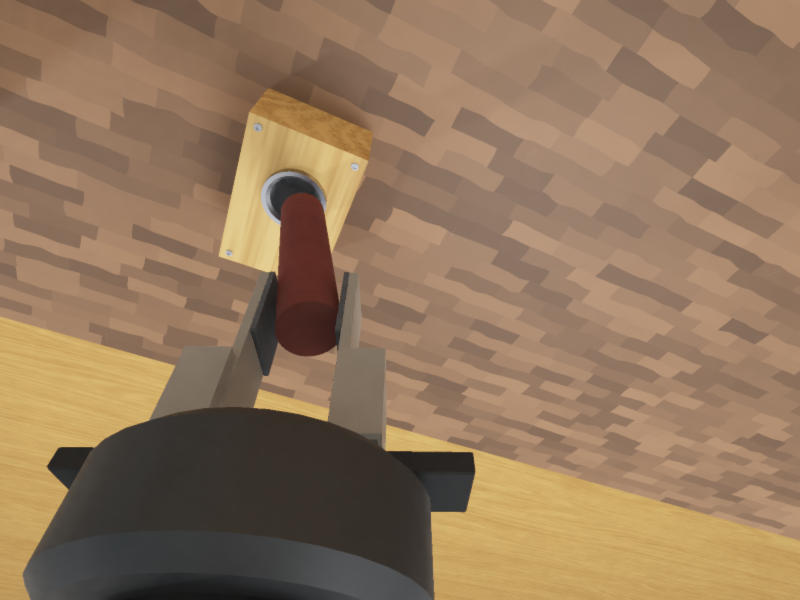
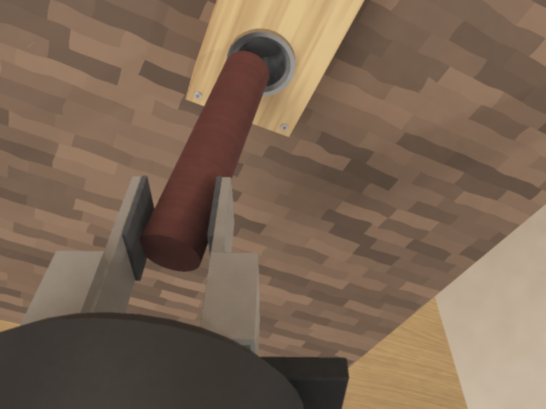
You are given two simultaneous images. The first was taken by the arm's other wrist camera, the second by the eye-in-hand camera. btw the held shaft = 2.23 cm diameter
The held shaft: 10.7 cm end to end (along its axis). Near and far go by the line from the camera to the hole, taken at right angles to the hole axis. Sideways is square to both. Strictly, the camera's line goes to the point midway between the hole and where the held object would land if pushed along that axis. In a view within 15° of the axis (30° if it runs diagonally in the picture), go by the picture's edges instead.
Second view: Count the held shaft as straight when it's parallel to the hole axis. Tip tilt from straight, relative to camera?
9° toward the camera.
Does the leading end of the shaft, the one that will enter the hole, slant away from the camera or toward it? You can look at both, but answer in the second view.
toward
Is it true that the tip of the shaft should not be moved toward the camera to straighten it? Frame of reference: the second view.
Yes
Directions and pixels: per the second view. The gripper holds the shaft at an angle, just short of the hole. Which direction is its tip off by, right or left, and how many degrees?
Right, 11 degrees
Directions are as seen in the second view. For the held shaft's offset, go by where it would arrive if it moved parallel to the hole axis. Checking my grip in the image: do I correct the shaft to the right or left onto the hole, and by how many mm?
Right, 6.6 mm
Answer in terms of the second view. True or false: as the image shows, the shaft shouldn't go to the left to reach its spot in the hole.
True
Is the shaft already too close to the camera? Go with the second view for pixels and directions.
Yes
